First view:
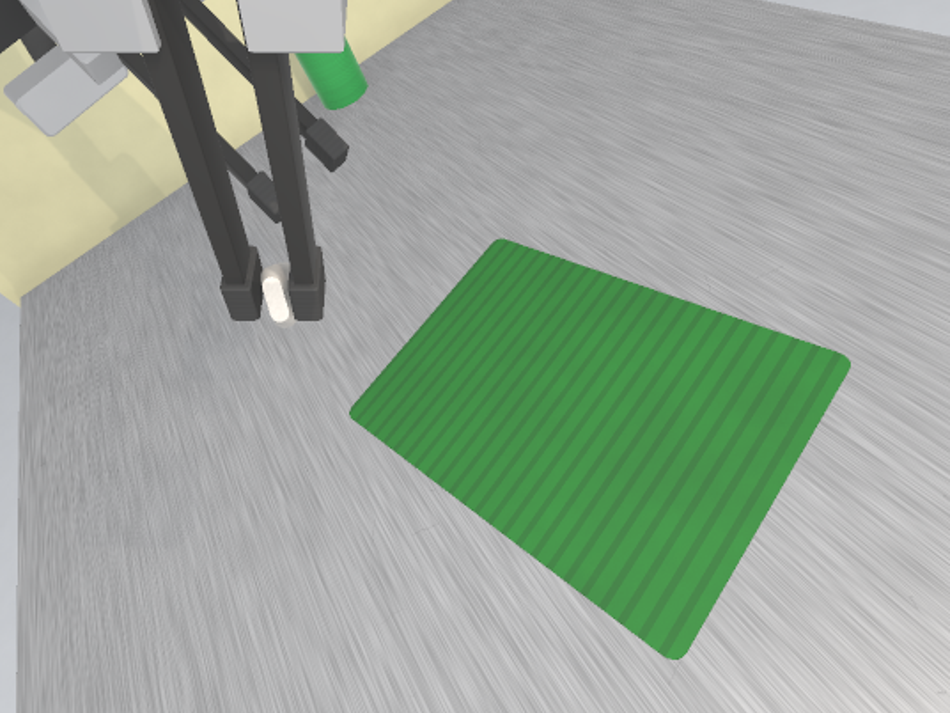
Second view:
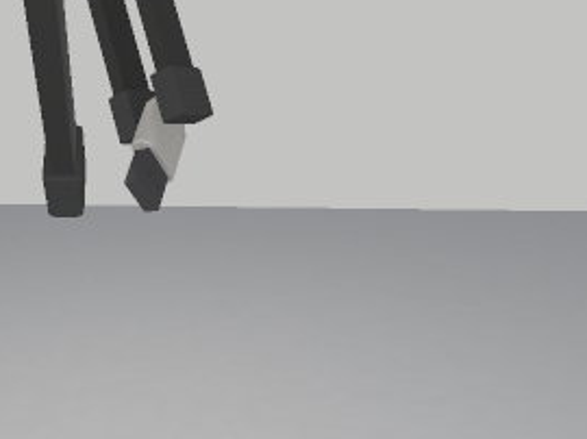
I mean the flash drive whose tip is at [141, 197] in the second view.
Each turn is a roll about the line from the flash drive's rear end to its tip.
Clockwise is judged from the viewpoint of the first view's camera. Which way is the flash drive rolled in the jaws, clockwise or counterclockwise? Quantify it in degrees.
15.4 degrees counterclockwise
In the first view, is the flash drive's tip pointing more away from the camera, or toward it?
Away
